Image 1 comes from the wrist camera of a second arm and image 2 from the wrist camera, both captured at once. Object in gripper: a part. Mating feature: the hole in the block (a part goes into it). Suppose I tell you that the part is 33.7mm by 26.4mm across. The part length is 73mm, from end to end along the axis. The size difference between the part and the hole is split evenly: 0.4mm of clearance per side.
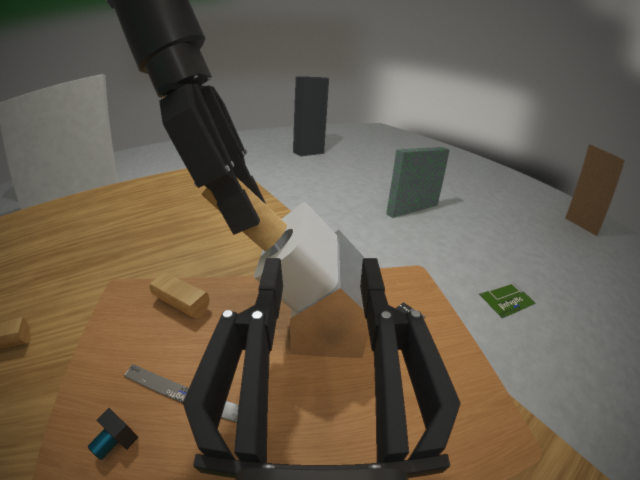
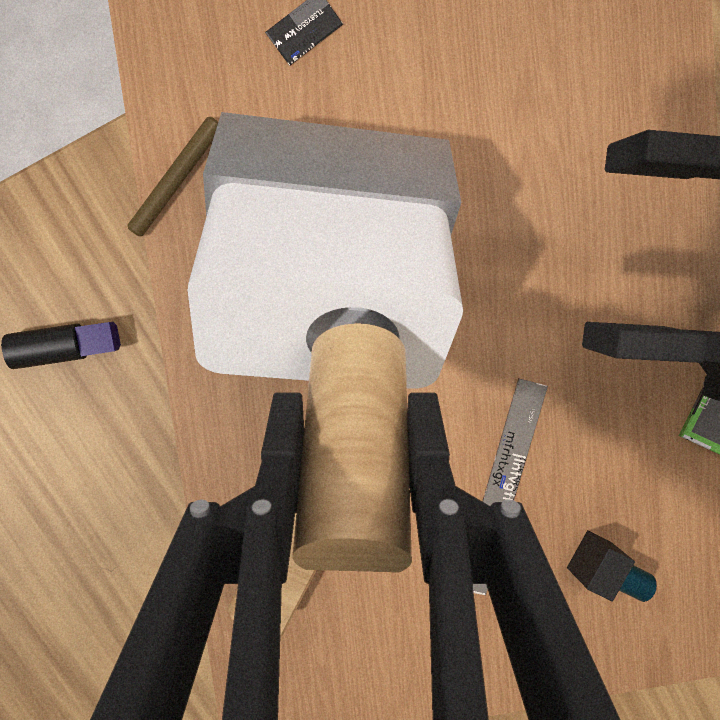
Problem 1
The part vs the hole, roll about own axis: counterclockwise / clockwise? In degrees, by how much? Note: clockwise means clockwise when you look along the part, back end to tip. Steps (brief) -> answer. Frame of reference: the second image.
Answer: Across its tip, its midline runs from (312, 353) to (405, 355)
Matched to the hole, that would run from (312, 349) to (404, 358)
So it's rolled about 7° counterclockwise
Final answer: counterclockwise, 7°
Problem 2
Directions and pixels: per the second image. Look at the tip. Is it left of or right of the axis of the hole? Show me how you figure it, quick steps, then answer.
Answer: Tip at (358, 354), hole at (352, 340)
Gap along the axis ≈ 7.2 mm
Pushed straight in, it lands at (358, 339)
Its miss has a component of 5.8 px right
Scale that way ≈ 2.73 px/mm
Offset = 5.8 / 2.73 = 2.1 mm
Final answer: right
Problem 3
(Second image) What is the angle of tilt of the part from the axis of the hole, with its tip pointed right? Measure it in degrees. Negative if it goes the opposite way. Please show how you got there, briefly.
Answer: Tip at (358, 354)
50 mm back along its center line: (354, 483)
If it were straight, that would be at (359, 479)
The difference has a component of 4.7 px left
At about 3.28 px/mm, that's 4.7 / 3.28 = 1.4 mm
Its back end leans asin(1.4 / 50) = 2° that way, so its tip points right
Final answer: +2
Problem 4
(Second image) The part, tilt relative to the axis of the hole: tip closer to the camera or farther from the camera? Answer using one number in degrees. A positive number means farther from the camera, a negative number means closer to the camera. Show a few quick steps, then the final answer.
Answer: If it were straight, the part would be seen about 50° from end-on
It's seen about 52° from end-on
Its back end leans 52 - 50 = 2° farther from the camera, so its tip points closer to the camera
Final answer: -2
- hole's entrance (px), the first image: (279, 242)
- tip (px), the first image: (274, 238)
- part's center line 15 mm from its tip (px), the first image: (261, 226)
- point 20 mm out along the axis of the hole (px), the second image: (352, 383)
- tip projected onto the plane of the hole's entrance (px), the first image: (279, 243)
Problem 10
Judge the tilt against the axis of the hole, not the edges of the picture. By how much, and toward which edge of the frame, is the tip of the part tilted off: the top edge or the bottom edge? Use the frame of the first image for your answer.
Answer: 2° toward the top edge
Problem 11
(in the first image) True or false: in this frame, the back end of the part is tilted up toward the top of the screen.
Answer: False
